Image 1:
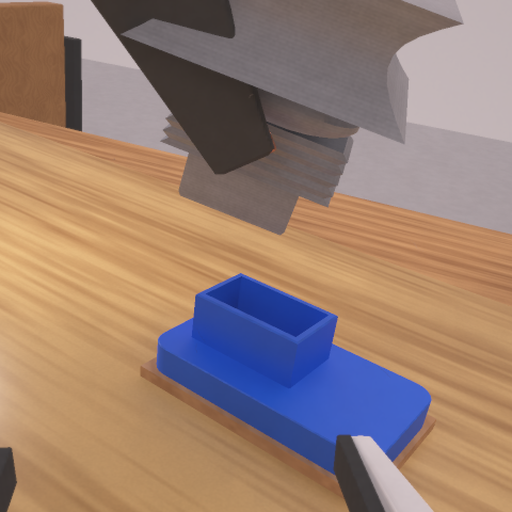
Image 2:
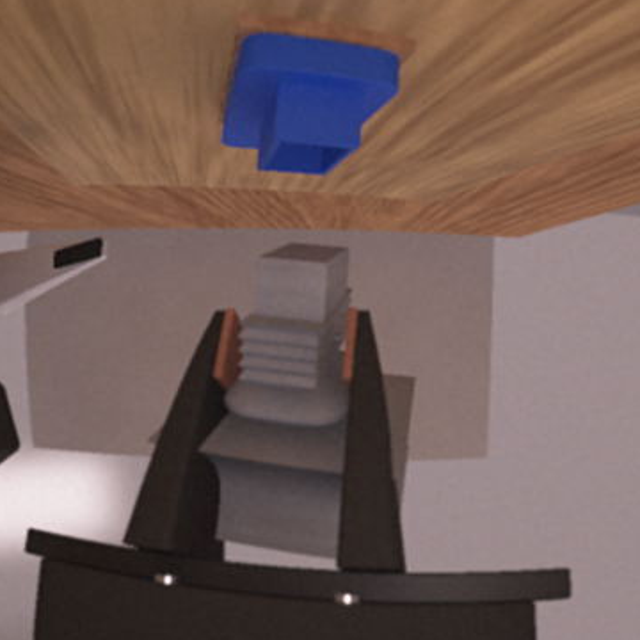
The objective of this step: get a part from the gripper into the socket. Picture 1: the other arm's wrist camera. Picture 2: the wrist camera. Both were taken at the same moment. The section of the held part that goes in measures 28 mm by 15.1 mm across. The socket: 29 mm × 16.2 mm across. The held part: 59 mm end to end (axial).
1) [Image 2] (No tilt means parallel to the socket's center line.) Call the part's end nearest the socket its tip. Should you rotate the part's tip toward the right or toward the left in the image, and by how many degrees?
Toward the left, 2°

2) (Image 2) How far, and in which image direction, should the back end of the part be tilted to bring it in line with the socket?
2° to the right

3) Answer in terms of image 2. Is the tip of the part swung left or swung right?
It's swung right.

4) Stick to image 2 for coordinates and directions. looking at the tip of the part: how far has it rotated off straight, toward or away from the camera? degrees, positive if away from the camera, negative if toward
-13°

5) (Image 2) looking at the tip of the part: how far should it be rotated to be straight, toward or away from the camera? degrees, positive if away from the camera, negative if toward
+13°

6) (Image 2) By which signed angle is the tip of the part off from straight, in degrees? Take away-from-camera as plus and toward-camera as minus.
-13°

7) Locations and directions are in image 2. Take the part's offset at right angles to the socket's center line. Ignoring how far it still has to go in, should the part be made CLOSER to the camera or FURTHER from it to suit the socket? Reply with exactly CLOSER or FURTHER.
FURTHER

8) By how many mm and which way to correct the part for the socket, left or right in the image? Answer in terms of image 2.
1.8 mm left
